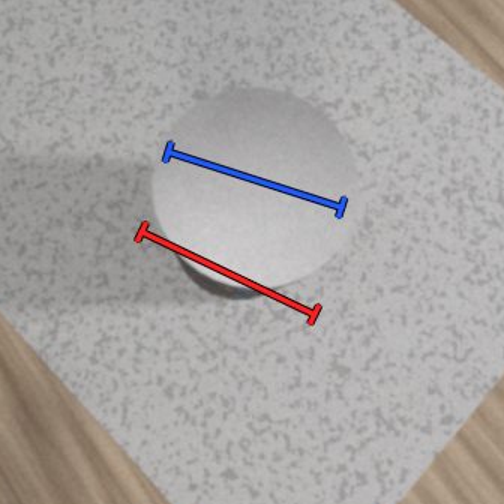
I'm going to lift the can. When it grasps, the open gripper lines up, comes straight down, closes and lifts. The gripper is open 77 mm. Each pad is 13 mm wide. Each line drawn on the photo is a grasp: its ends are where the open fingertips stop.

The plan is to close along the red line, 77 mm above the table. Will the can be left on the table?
Yes
